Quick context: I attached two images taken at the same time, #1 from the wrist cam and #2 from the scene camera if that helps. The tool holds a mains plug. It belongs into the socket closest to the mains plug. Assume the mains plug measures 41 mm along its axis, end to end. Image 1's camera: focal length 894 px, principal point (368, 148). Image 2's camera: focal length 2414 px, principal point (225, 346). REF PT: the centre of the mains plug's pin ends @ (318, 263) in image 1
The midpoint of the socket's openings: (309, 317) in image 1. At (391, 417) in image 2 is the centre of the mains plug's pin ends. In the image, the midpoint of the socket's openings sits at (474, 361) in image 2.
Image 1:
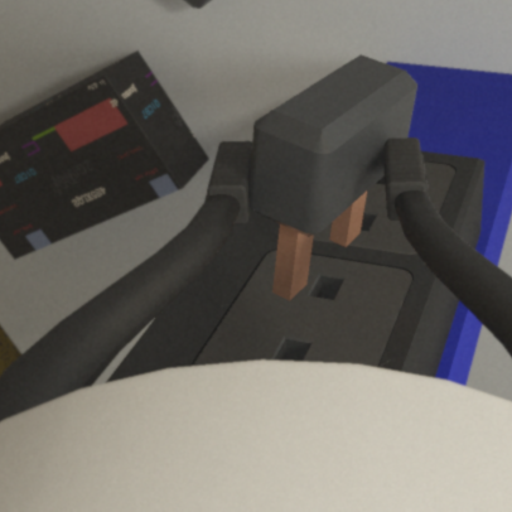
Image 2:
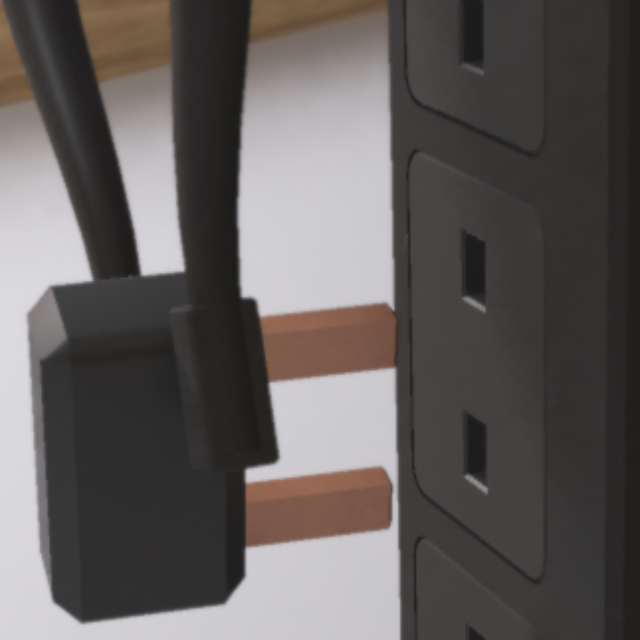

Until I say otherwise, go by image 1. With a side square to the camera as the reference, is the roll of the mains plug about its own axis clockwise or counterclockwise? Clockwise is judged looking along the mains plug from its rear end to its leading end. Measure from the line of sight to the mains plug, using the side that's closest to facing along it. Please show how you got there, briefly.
Across its leading end, its midline runs from (310, 259) to (326, 266)
Square to the camera, that would run from (308, 261) to (327, 264)
So it's rolled about 26° clockwise
Answer: Clockwise
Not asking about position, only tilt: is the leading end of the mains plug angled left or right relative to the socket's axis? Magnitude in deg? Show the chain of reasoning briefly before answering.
Leading end at (318, 263)
30 mm back along its center line: (336, 138)
If it were straight, that would be at (312, 134)
The difference has a component of 23.3 px right
At about 5.25 px/mm, that's 23.3 / 5.25 = 4.4 mm
Its rear end leans asin(4.4 / 30) = 8° that way, so its leading end points left
Answer: Left, 8 deg
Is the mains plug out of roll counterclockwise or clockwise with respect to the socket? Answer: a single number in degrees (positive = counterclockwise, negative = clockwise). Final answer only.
-12
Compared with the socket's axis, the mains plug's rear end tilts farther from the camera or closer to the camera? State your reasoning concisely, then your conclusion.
Leading end at (318, 263)
30 mm back along its center line: (336, 138)
If it were straight, that would be at (312, 134)
The difference has a component of 3.3 px closer to the camera
At about 2.43 px/mm, that's 3.3 / 2.43 = 1.4 mm
Its rear end leans asin(1.4 / 30) = 3° that way, so its leading end points farther from the camera
Answer: Closer
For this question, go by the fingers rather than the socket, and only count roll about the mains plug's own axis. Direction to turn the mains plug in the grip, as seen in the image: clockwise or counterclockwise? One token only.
counterclockwise
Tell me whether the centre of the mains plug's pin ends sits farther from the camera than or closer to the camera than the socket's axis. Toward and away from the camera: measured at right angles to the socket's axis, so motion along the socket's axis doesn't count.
Farther
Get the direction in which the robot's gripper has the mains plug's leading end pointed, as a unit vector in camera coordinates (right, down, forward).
[-0.14, 0.85, 0.50]
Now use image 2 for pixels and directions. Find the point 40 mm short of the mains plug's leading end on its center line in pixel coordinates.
(45, 459)
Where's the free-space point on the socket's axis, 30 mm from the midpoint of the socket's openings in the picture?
(230, 402)
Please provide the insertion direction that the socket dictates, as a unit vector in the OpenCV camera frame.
[0.93, -0.15, 0.32]
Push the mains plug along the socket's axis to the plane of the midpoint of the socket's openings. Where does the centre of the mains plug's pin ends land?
(472, 403)
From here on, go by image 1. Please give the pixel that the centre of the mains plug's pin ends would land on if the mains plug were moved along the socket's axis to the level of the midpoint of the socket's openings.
(320, 302)
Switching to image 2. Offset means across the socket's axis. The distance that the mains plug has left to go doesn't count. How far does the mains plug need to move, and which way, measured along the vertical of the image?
4.7 mm toward the top
